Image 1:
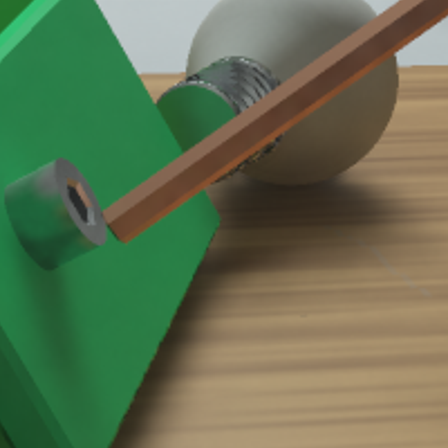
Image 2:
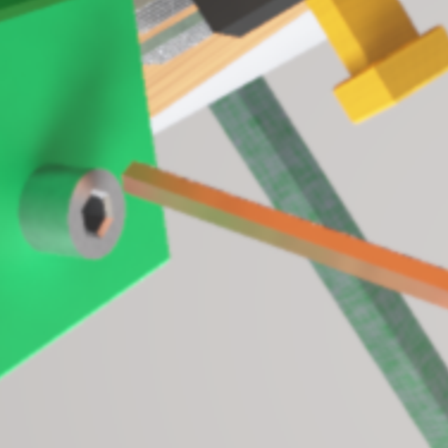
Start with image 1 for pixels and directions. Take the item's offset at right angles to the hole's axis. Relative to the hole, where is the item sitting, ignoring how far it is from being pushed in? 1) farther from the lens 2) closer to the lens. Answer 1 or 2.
2
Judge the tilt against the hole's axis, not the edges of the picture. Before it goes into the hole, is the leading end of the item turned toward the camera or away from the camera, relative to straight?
toward
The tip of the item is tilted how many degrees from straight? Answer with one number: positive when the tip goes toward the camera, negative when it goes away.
+10°
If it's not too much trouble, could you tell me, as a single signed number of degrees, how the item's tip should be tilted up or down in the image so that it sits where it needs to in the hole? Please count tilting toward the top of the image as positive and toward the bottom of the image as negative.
+8°
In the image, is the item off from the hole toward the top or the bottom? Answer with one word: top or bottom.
bottom
